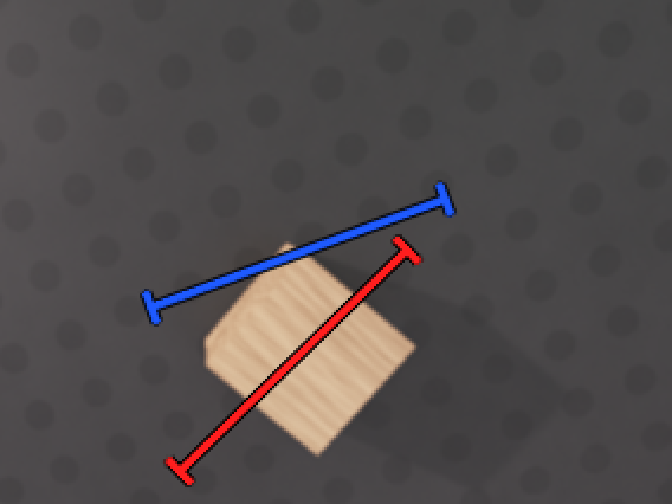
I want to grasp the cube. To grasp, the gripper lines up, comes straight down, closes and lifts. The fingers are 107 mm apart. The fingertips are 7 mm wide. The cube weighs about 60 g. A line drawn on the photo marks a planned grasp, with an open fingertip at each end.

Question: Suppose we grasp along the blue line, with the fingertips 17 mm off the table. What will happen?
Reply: It slips out as the fingers close.
